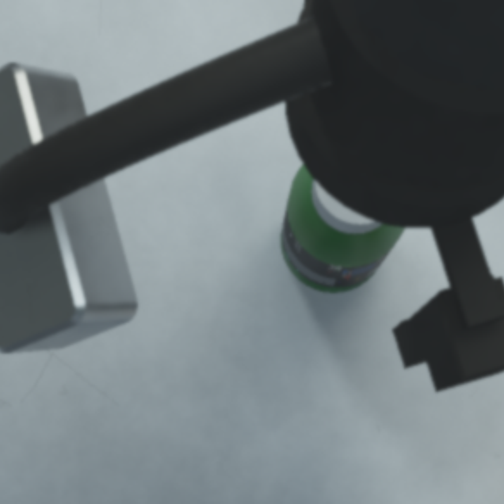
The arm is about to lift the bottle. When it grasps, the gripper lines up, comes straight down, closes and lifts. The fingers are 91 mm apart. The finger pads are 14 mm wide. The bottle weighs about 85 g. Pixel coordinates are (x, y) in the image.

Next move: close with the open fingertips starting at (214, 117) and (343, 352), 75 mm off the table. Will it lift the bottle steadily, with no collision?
No
